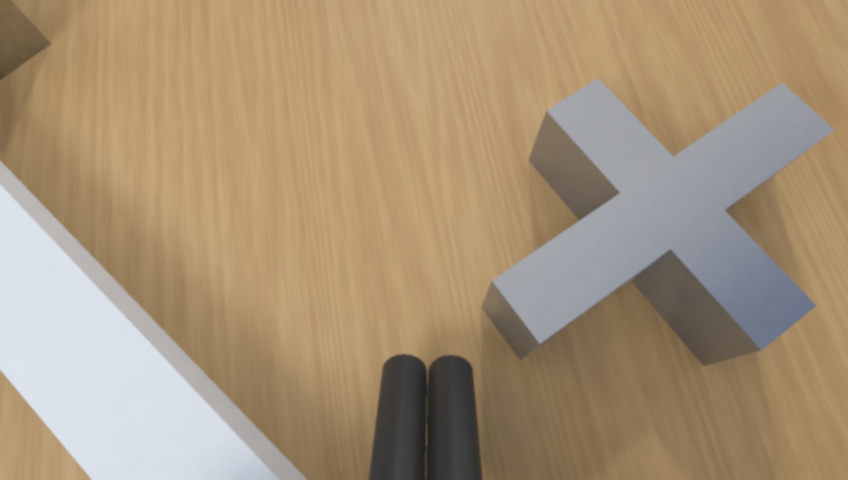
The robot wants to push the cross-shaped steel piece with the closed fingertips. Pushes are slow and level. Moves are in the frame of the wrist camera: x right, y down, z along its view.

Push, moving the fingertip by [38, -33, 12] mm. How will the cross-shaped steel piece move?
It slides, and turns clockwise by about 5° (seen from above).

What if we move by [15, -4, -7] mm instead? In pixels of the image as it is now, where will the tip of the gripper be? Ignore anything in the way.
[489, 366]
